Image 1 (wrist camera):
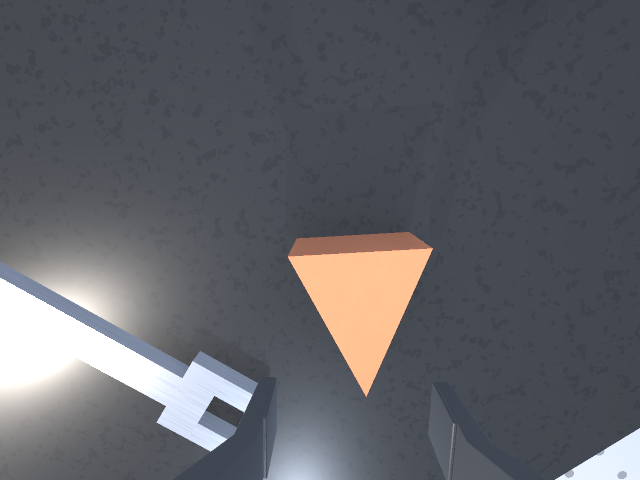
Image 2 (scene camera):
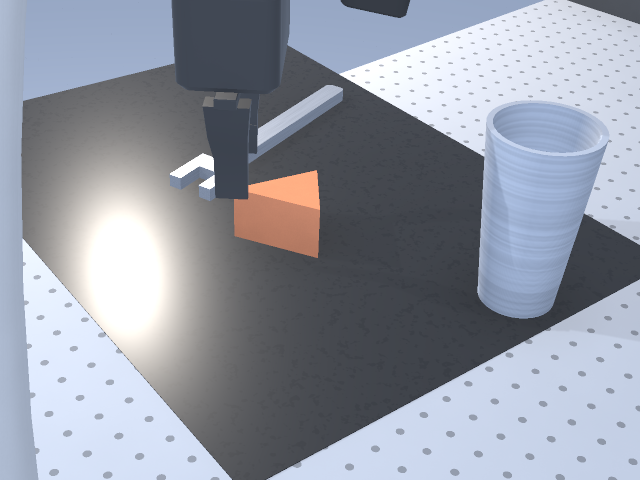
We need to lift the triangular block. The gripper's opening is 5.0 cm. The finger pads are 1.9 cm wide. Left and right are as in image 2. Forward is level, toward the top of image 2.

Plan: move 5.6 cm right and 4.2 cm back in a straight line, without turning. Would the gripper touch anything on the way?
No
